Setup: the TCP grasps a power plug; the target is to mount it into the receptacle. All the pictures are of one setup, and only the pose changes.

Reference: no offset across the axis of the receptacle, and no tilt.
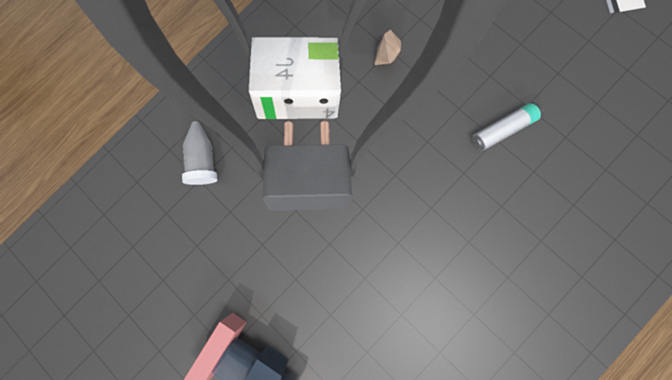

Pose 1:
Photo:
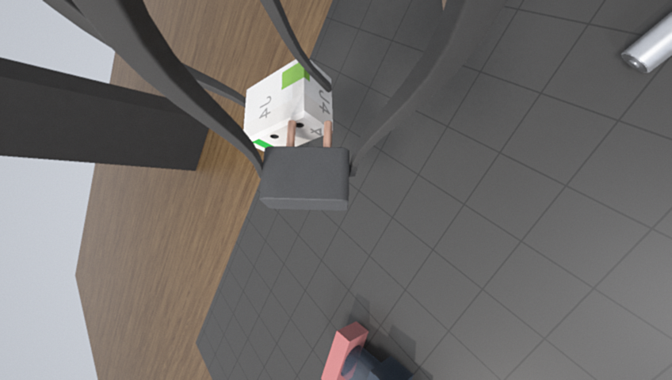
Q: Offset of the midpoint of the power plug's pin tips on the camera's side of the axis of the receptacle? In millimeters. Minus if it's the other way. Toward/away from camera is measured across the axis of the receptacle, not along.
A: 11.6
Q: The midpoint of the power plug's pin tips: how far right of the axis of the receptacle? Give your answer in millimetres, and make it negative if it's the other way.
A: 12.7
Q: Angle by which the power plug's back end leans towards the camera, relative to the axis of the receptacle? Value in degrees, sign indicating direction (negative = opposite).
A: -5
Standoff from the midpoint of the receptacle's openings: 0.9 mm

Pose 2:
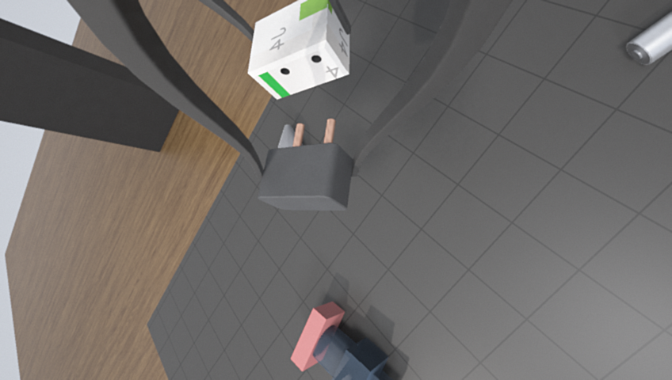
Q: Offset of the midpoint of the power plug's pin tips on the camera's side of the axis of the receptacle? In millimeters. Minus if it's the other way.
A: -13.9
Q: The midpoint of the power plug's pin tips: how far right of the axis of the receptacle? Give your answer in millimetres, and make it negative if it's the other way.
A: 10.0
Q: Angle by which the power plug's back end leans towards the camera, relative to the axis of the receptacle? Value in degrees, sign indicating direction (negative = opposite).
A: -4
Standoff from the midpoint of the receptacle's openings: 23.8 mm

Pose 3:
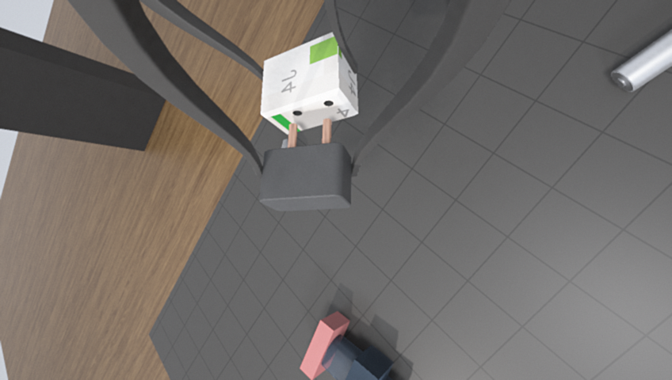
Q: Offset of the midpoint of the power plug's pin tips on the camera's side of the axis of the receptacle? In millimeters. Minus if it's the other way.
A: -1.7
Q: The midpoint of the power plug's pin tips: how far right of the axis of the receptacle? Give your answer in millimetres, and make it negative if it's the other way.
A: -1.2
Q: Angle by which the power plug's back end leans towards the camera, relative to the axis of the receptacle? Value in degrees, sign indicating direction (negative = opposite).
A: -2
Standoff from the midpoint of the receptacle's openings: 7.4 mm

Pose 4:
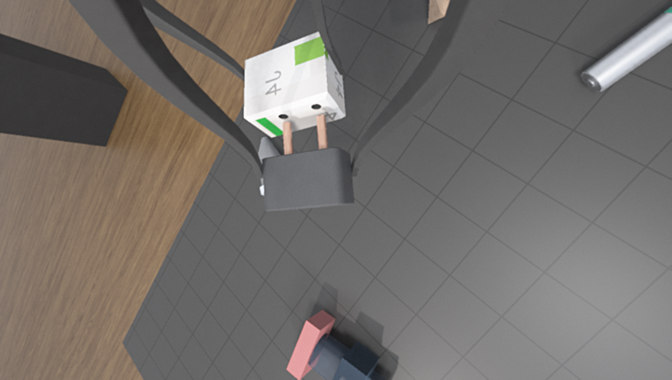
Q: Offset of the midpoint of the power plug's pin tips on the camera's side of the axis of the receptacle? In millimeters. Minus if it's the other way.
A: 0.5
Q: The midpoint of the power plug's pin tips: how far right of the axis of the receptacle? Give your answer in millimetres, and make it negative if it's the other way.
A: 1.8
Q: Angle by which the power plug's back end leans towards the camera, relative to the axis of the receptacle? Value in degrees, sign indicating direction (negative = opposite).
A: -13
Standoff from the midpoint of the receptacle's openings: 4.7 mm

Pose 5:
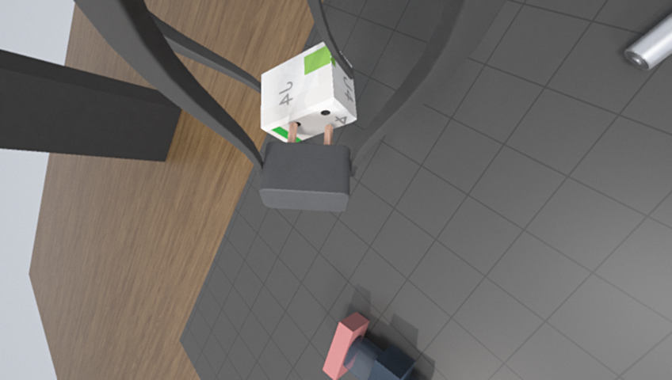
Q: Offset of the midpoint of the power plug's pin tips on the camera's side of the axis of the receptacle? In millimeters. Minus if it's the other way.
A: -2.3
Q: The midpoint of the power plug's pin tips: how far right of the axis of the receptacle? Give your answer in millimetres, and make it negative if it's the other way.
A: 0.3
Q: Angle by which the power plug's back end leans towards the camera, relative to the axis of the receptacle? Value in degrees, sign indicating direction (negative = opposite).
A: 6
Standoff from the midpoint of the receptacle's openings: 2.6 mm

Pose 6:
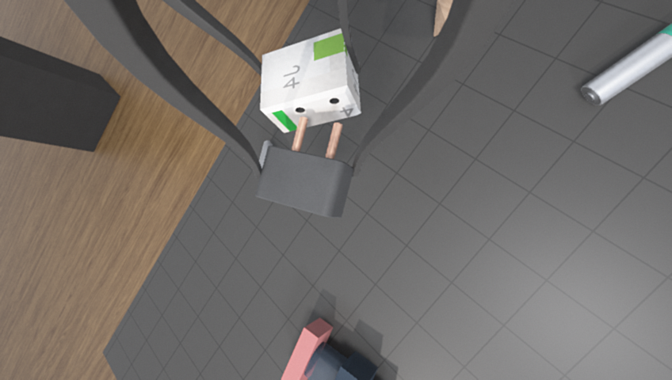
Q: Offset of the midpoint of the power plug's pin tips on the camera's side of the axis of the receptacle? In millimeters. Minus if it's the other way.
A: 0.8
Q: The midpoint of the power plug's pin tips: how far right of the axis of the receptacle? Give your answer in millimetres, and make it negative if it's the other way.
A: 1.9
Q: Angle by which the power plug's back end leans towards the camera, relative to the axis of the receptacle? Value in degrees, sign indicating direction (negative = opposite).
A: -20
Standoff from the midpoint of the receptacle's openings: 9.5 mm

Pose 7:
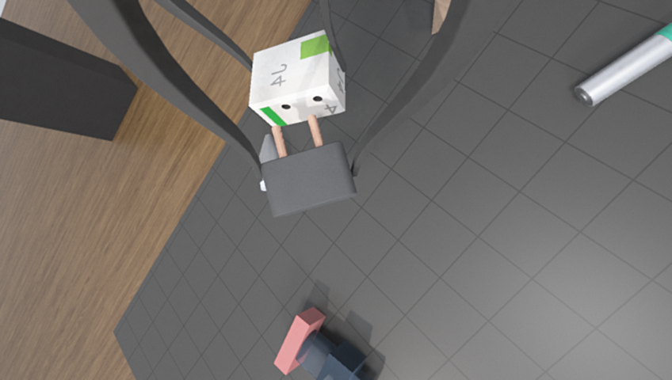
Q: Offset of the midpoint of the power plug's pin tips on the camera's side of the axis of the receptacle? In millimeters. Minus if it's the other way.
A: 5.1
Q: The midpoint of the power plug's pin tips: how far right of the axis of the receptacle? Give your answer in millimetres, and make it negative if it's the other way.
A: -3.8
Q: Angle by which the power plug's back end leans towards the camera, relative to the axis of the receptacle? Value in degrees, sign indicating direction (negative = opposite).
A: -11
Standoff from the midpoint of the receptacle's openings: 14.7 mm
